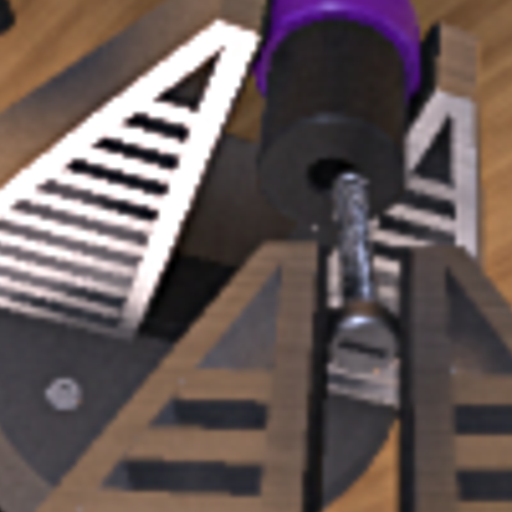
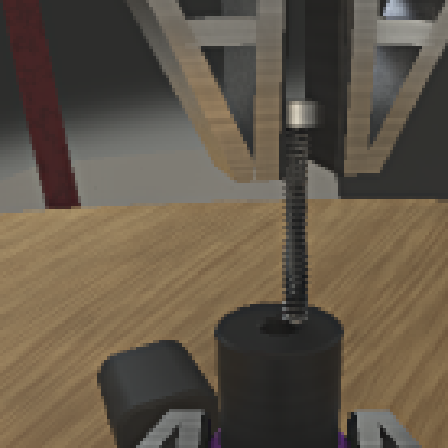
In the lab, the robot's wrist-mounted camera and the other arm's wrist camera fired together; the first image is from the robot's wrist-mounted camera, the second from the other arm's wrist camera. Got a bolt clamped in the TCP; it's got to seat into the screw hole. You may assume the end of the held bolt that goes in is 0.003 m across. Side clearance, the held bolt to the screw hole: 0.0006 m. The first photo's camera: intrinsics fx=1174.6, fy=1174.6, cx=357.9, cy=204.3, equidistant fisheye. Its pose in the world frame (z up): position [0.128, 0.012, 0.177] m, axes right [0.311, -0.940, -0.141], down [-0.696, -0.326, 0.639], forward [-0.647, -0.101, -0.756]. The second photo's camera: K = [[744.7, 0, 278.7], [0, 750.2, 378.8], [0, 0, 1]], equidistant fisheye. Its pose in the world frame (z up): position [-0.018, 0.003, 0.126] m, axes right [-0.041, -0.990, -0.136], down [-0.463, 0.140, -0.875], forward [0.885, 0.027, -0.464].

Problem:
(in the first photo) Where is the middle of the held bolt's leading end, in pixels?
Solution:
(350,186)

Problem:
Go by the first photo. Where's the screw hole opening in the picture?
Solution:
(331,177)

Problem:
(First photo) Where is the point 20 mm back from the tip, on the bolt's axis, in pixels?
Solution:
(361,319)

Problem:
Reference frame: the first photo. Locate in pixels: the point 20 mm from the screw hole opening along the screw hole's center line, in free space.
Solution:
(323,343)

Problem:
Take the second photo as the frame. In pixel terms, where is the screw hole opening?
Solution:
(279,325)

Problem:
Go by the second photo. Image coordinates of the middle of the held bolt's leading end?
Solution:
(296,319)

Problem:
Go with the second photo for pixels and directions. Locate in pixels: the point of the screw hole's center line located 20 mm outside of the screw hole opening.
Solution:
(279,145)

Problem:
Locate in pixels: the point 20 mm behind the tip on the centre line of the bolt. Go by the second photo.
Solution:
(295,135)

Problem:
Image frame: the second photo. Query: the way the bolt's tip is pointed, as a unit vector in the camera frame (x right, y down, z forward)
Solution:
[0.01, 0.96, 0.29]

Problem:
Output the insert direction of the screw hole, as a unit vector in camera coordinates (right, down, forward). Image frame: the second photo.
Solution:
[0.00, 0.88, 0.48]

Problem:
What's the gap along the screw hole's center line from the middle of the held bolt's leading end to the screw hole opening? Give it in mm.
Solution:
0.6 mm

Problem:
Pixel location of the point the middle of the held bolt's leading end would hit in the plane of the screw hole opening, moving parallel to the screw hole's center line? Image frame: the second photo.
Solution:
(295,325)

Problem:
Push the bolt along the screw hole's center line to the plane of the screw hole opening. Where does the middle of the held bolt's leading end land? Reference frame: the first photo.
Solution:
(350,181)

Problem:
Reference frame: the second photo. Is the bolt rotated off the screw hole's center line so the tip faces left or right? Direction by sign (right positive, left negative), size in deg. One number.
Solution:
0

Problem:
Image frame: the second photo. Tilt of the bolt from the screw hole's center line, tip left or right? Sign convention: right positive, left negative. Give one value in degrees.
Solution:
0

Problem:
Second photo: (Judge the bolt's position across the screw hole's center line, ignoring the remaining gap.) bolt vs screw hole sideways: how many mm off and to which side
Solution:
1.9 mm, right

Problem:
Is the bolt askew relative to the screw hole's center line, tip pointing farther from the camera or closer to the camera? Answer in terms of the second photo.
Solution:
Closer

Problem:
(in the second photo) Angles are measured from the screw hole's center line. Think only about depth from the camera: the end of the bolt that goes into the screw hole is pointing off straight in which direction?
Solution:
Toward the camera
